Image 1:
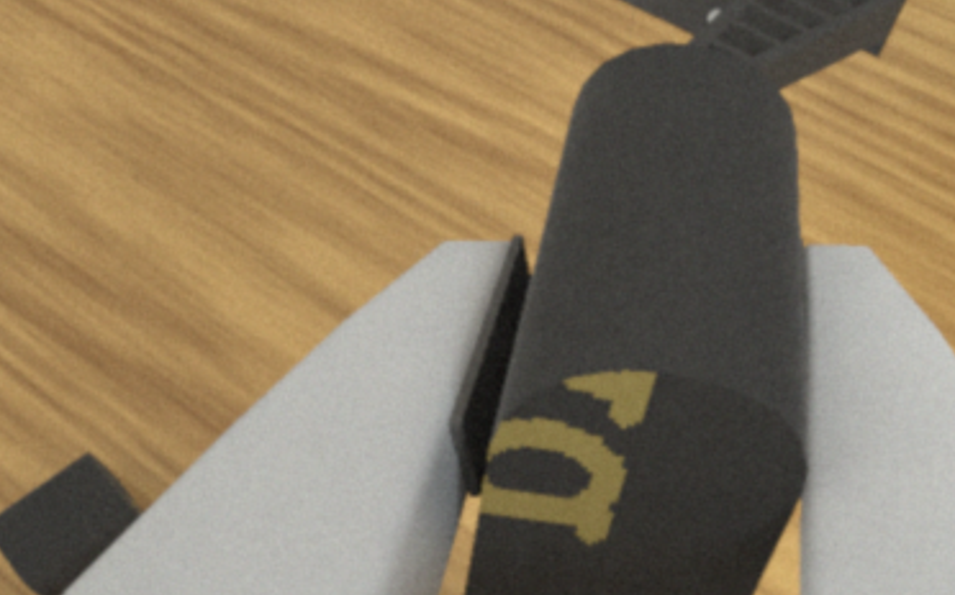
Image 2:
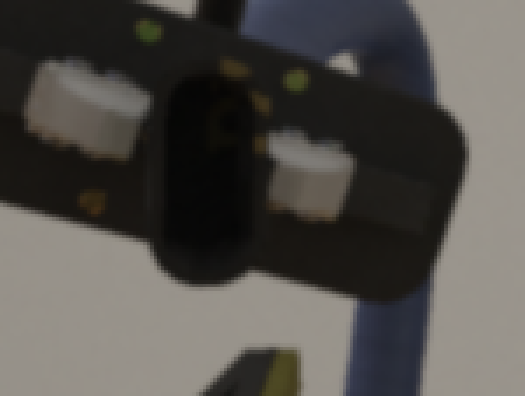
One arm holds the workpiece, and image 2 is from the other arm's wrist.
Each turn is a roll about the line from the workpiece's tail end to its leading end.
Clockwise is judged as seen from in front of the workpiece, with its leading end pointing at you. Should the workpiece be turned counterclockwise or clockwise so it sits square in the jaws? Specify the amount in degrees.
clockwise, 16°
